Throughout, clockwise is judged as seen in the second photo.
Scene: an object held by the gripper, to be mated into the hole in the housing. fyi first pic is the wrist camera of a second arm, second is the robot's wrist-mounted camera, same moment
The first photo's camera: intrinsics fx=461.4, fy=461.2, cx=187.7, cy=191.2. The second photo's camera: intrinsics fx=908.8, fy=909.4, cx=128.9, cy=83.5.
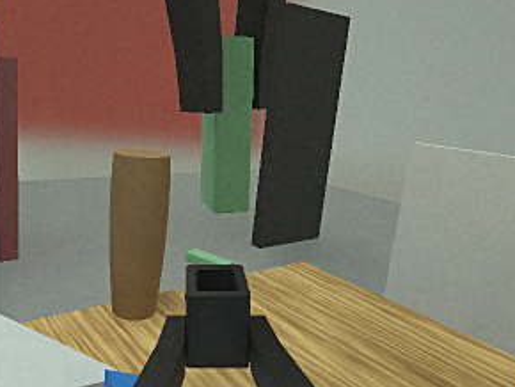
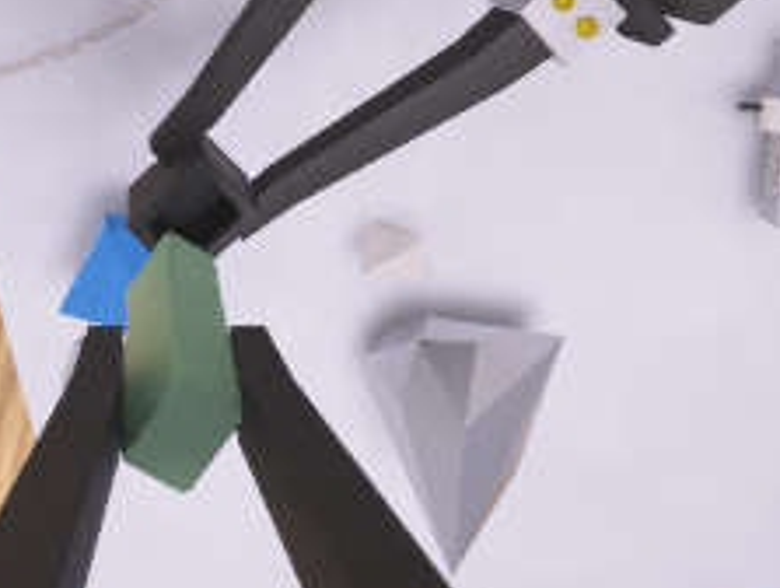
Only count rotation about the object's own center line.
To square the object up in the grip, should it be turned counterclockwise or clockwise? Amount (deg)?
31° counterclockwise
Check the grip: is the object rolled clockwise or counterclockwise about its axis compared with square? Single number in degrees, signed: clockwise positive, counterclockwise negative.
31
